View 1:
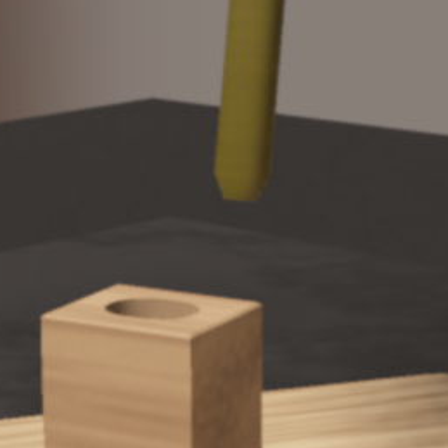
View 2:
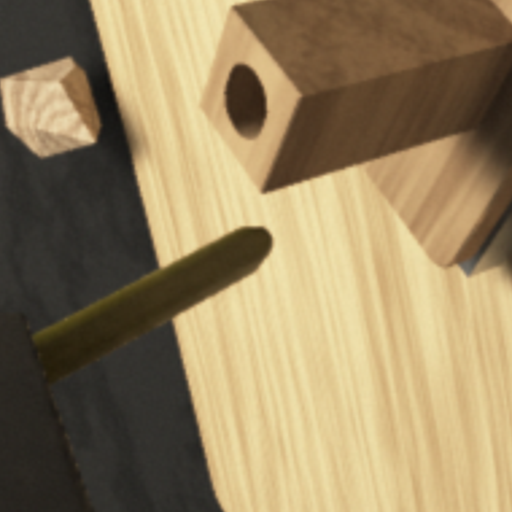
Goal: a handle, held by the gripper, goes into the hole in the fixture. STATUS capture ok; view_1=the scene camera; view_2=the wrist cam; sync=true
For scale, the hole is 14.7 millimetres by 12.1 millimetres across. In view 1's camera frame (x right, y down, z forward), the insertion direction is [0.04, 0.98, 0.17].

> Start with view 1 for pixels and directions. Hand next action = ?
Tilt the handle's back end 5° left and 7° towards the camera, pivoting on its leading end. Shift the handle 13.8 mm left and 22.9 mm towards the camera. Then guide it straight in.
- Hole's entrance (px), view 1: (151, 308)
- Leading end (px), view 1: (240, 199)
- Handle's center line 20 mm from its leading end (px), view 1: (250, 76)
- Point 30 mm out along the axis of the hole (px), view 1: (149, 114)
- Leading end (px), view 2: (264, 240)
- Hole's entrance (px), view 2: (245, 101)
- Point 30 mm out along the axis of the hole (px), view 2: (95, 143)
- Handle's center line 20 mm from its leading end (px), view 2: (168, 292)
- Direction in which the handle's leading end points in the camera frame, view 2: [0.83, -0.43, 0.36]
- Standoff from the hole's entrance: 12.4 mm
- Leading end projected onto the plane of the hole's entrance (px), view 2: (325, 220)
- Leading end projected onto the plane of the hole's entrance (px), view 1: (240, 274)
